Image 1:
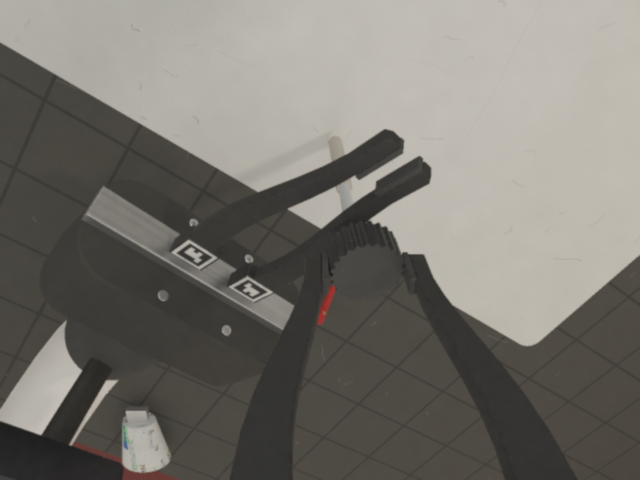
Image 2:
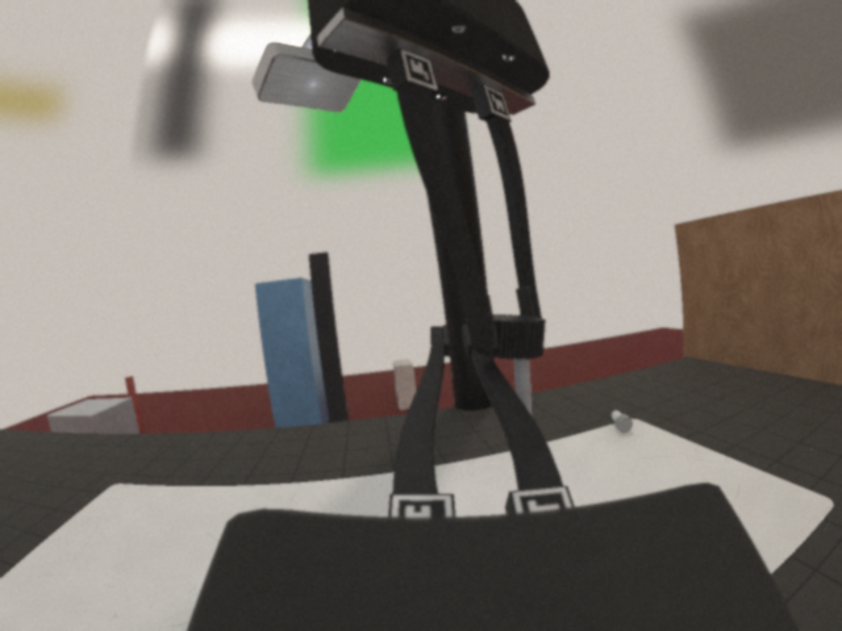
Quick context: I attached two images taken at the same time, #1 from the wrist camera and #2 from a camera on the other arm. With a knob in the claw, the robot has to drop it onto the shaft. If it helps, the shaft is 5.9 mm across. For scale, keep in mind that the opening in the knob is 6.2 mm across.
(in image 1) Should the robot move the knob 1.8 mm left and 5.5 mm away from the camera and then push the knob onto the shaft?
No. Swing the knob's rear end 2.2° left and 8.0° towards the camera, pivoting on its leading end. Then make that move, and guide it straight on.
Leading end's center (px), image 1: (361, 249)
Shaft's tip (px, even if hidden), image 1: (358, 259)
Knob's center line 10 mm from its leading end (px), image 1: (366, 267)
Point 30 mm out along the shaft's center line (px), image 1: (368, 308)
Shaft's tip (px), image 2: (521, 358)
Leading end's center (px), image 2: (509, 352)
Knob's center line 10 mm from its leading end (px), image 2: (510, 326)
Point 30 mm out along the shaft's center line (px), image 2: (514, 279)
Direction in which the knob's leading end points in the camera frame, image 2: [-0.03, 0.99, 0.10]
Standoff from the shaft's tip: 2.1 mm
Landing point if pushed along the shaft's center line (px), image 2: (509, 357)
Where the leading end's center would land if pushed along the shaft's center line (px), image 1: (360, 246)
